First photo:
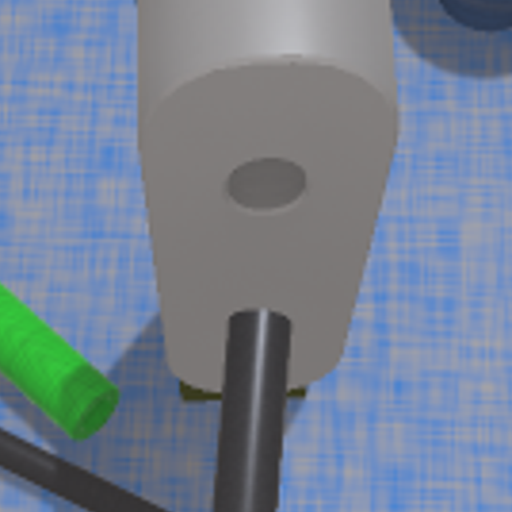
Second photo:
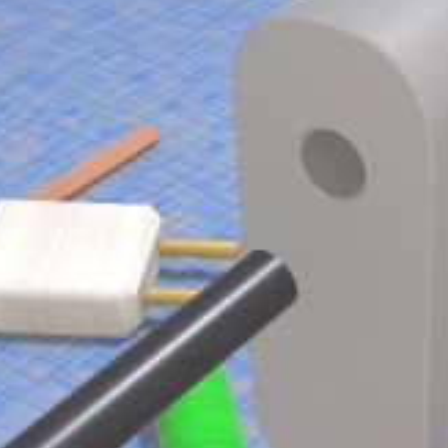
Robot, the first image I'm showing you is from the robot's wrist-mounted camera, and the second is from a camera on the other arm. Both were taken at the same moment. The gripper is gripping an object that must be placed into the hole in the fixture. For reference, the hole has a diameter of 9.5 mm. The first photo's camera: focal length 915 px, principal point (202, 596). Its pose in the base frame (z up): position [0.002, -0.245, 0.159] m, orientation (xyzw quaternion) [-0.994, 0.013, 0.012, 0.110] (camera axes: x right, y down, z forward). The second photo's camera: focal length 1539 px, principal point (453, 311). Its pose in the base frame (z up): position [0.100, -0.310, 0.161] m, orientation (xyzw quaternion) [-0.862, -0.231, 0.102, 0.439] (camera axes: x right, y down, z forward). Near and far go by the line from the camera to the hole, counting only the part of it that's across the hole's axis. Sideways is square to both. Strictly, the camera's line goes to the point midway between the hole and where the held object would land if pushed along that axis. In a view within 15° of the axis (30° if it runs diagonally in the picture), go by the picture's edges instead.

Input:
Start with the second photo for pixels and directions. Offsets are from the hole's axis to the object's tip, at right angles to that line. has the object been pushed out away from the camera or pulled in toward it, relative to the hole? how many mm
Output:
pushed out away from the camera, 8.1 mm
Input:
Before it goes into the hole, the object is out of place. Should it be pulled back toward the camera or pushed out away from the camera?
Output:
Pulled back
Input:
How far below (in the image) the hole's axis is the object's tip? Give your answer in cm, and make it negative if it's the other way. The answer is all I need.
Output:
0.59
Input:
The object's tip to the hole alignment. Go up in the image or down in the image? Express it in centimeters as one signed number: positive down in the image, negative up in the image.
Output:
-0.59
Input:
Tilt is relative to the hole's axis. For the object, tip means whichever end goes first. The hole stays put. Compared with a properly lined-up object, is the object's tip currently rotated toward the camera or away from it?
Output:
The tip is rotated 8° toward the camera.
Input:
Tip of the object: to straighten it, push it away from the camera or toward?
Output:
Away
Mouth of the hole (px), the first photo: (266, 188)
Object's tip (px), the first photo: (259, 323)
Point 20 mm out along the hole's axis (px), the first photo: (273, 342)
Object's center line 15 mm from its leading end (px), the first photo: (250, 438)
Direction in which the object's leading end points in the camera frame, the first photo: [0.09, -0.99, 0.12]
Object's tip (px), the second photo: (271, 278)
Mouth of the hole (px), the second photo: (330, 166)
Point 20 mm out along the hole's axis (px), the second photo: (234, 243)
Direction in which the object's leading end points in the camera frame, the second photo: [0.58, -0.54, 0.60]
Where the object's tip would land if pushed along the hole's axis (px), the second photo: (325, 231)
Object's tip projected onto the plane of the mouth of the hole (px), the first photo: (256, 238)
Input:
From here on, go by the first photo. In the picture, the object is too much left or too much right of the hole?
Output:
Too much left
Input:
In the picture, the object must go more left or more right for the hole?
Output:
More right
